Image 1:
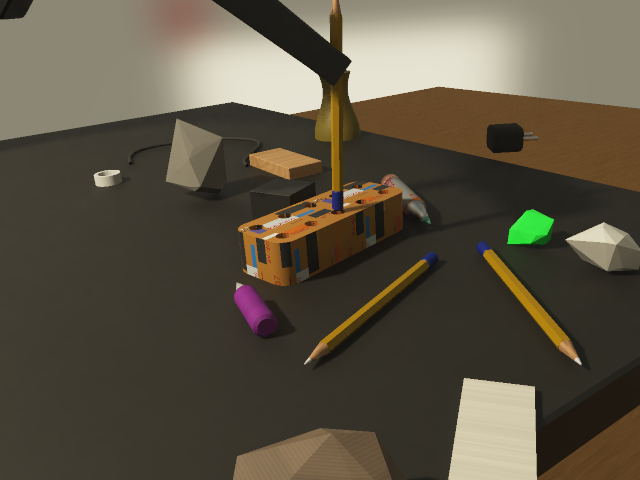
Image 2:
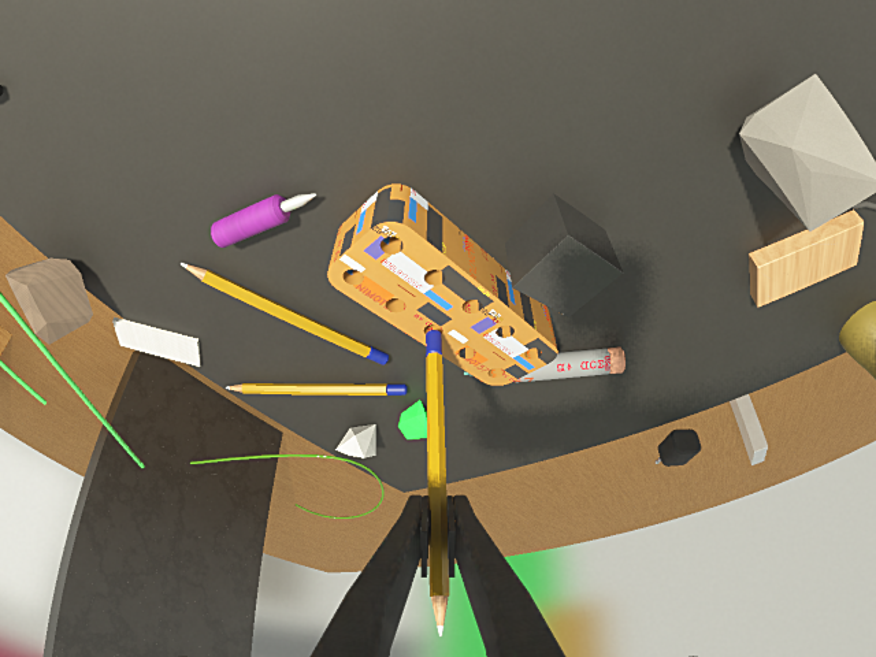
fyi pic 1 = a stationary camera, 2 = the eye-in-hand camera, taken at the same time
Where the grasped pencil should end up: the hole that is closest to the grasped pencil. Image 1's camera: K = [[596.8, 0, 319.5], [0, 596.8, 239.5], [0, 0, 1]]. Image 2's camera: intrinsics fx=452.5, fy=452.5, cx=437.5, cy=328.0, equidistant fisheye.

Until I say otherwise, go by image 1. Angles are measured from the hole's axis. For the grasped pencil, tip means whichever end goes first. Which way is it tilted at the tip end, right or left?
left
